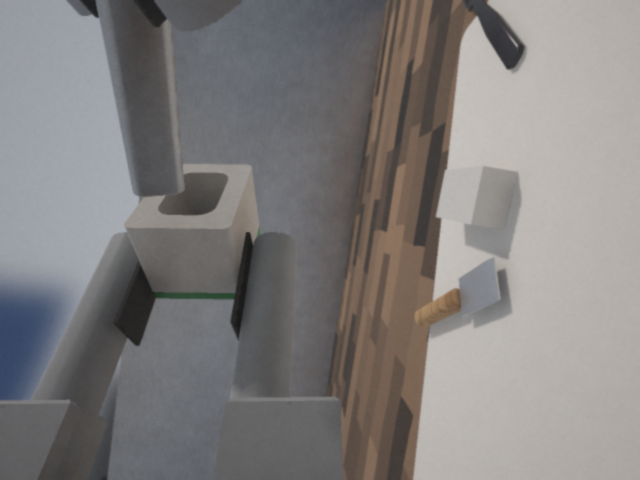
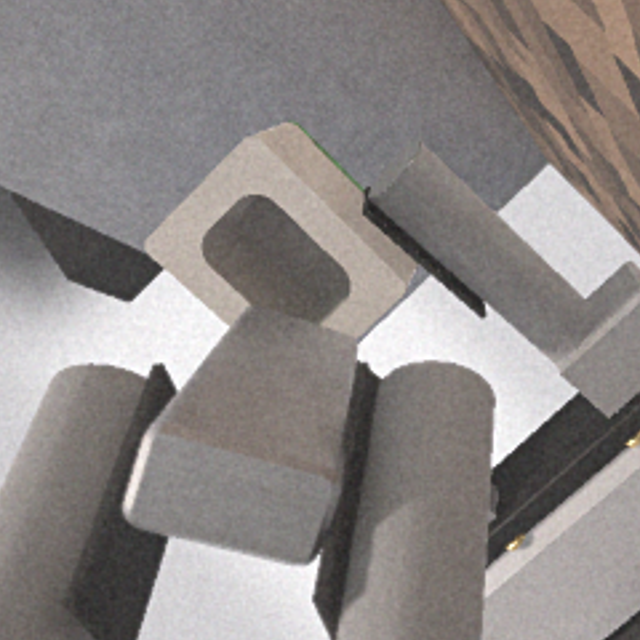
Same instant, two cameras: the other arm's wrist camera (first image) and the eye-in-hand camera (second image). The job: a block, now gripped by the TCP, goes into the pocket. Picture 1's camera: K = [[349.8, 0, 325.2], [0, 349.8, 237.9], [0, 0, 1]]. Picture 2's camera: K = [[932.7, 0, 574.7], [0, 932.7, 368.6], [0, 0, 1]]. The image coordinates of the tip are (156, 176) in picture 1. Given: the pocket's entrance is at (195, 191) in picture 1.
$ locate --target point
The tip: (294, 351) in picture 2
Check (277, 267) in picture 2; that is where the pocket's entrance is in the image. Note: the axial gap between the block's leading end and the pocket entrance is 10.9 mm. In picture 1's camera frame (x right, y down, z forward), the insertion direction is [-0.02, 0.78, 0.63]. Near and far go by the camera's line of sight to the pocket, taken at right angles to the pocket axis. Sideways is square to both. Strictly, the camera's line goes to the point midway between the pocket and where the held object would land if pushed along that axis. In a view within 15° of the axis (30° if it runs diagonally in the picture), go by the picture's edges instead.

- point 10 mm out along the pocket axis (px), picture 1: (187, 159)
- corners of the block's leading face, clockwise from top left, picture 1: (131, 159), (171, 157), (182, 193), (138, 198)
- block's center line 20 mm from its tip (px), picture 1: (144, 92)
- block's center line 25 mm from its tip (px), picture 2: (276, 394)
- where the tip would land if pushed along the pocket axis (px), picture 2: (309, 330)
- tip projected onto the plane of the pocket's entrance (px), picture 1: (168, 213)
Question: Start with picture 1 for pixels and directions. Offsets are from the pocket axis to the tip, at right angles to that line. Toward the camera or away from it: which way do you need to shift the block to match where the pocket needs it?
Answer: Away
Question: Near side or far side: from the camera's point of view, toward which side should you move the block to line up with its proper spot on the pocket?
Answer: Far side
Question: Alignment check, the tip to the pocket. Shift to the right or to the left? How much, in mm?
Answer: right, 8 mm
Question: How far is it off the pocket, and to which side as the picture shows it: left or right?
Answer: 8 mm to the left
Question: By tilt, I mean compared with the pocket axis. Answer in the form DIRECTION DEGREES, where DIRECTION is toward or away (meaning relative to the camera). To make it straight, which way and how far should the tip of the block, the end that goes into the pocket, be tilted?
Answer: toward 6
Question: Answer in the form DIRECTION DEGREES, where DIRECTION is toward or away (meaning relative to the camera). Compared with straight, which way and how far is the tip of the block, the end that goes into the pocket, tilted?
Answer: away 6
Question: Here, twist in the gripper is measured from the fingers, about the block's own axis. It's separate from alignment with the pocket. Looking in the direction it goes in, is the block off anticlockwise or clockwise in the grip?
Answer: clockwise
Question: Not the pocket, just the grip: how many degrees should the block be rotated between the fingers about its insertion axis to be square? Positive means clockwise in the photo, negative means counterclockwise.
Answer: -21°
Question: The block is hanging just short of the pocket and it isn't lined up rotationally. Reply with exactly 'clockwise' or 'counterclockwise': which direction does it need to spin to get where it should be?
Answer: clockwise
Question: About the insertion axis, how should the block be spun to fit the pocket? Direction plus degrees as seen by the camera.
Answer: CW 26°
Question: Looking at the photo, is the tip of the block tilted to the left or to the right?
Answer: To the left.
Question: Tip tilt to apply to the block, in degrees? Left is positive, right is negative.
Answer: -8°
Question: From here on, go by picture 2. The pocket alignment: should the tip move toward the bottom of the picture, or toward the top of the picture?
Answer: up
